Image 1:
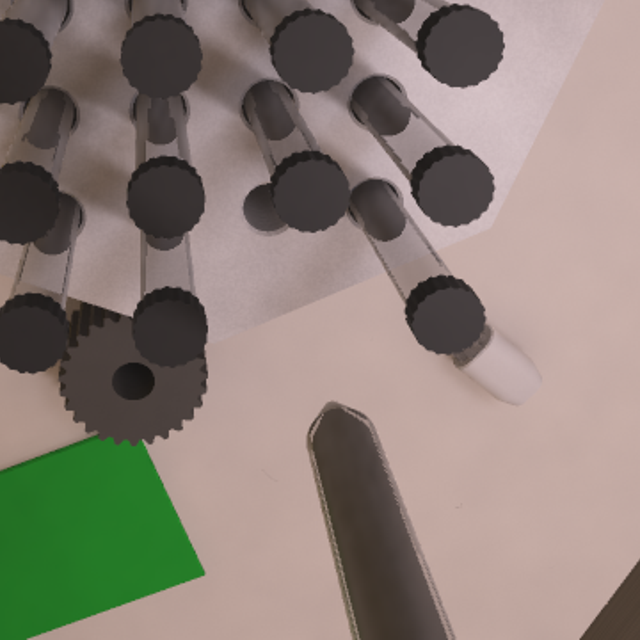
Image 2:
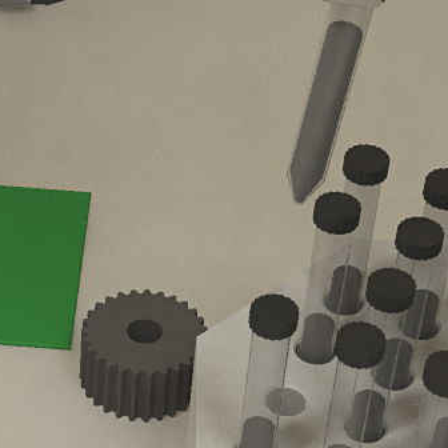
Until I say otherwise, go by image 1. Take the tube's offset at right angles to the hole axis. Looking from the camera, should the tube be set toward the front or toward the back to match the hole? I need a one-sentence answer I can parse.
It should be set toward the front.
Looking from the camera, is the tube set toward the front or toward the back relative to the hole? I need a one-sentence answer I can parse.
It is set toward the back.
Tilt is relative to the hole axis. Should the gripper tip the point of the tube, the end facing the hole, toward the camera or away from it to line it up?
Toward the camera
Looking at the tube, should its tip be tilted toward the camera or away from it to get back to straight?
toward
